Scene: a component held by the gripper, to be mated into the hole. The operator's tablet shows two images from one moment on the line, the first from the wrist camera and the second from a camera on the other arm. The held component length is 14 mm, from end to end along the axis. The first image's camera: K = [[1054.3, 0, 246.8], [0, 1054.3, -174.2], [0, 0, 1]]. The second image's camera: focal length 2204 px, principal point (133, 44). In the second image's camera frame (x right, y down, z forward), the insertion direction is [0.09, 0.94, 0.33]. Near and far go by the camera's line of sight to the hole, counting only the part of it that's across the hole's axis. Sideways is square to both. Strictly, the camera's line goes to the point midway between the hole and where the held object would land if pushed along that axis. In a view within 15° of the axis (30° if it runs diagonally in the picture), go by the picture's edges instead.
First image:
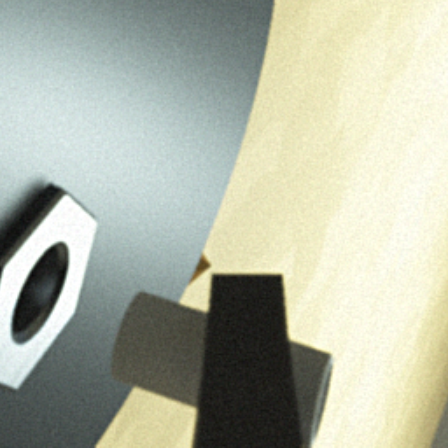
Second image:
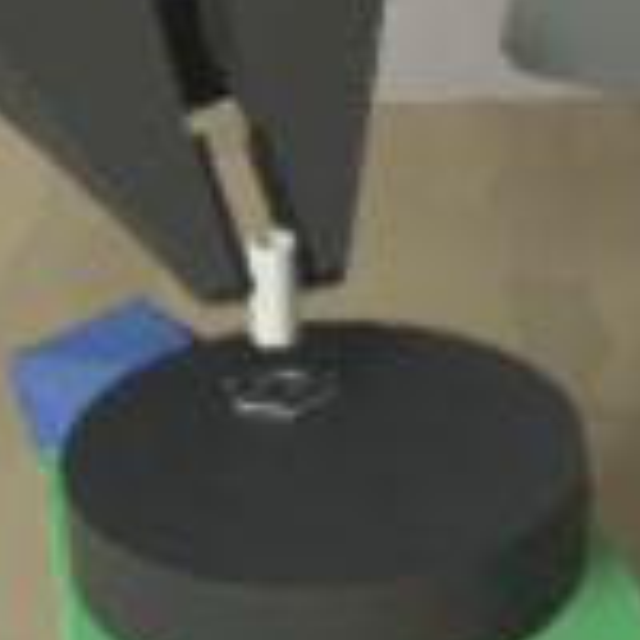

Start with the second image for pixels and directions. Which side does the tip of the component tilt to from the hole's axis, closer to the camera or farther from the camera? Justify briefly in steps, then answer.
Tip at (276, 334)
10 mm back along its center line: (273, 269)
If it were straight, that would be at (271, 265)
The difference has a component of 3.5 px closer to the camera
At about 3.27 px/mm, that's 3.5 / 3.27 = 1.1 mm
Its tail end leans asin(1.1 / 10) = 6° that way, so its tip points farther from the camera
Answer: Farther
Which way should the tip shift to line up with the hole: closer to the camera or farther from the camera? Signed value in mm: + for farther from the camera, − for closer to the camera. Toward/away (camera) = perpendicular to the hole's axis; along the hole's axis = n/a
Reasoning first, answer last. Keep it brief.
The second image: tip at (276, 334), hole at (281, 383)
The first image: tip at (129, 334), hole at (41, 292)
Let g be the gap along the axis, d the offset away from the second image's camera, and s the offset to the right in the second image
s ≈ -0.2 mm
In the second image it looks 6.6 mm out along the axis: 0.88 g + 0.47 d = 6.6
In the first image it looks 7.0 mm out along the axis: 0.92 g - 0.27 d - 0.3 s = 7.0
Solving: g = 7.5 mm, d = -0.1 mm
Answer: +0.1
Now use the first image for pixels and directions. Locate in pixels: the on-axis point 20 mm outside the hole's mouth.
(289, 408)
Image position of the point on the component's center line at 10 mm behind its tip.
(261, 379)
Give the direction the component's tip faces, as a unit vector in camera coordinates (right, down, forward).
[-0.94, -0.18, 0.28]
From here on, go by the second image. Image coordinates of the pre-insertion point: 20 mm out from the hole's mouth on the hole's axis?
(271, 248)
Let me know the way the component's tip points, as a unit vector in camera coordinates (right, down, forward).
[0.07, 0.90, 0.43]
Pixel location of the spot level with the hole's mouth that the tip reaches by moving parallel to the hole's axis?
(280, 384)
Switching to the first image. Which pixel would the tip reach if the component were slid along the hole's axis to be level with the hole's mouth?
(42, 293)
